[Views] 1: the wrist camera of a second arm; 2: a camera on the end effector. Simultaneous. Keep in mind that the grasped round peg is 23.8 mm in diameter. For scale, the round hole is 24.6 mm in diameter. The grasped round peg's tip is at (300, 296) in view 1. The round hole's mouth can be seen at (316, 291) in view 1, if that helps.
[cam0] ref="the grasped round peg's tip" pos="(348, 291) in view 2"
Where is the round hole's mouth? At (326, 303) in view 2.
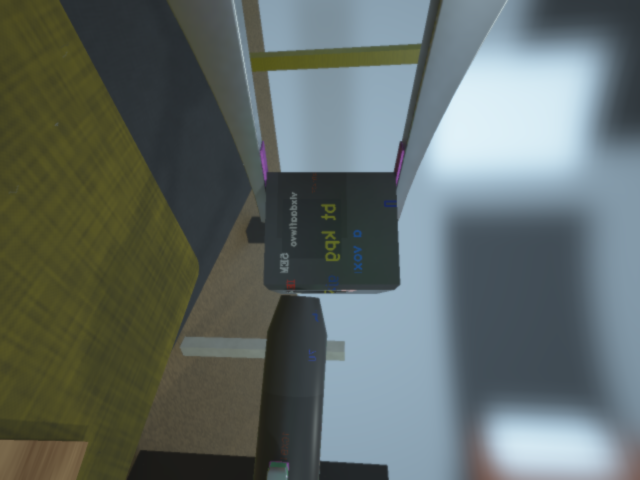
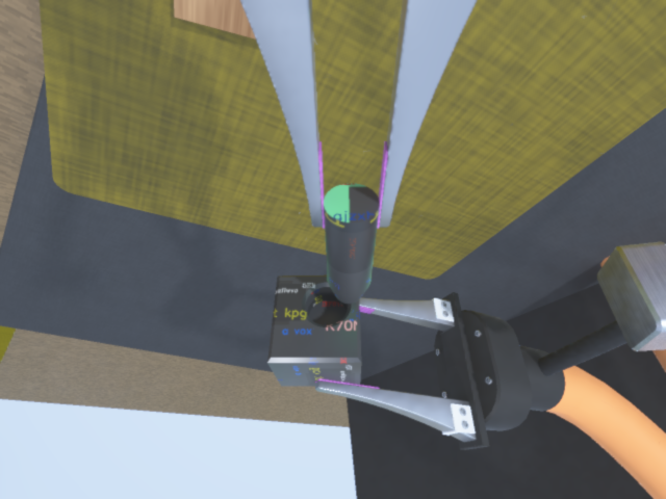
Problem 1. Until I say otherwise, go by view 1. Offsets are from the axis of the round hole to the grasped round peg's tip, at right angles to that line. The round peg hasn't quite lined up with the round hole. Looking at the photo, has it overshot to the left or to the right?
It has overshot to the left.
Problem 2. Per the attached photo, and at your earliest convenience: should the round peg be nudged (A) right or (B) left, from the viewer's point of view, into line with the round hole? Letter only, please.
A
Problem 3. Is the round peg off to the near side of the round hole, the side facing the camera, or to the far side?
near
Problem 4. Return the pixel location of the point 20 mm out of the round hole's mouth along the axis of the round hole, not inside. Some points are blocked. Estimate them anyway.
(316, 338)
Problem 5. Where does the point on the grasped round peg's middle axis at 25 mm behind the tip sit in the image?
(295, 361)
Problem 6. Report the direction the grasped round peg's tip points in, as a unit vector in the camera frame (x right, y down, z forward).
[0.06, -0.98, 0.21]
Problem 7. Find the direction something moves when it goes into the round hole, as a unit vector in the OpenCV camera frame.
[0.00, -0.98, 0.18]
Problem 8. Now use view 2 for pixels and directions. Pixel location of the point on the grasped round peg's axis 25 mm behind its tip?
(349, 266)
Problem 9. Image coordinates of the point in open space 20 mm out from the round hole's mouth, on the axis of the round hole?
(324, 286)
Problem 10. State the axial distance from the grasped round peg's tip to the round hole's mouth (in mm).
2.5 mm
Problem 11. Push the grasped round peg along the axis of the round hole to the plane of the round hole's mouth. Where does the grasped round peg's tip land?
(348, 293)
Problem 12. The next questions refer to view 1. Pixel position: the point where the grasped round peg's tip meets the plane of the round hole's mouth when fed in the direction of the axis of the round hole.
(300, 290)
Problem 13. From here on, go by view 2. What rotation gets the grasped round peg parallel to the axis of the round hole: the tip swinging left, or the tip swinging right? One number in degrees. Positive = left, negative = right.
-2
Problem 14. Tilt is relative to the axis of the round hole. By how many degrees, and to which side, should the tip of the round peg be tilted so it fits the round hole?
2° to the right
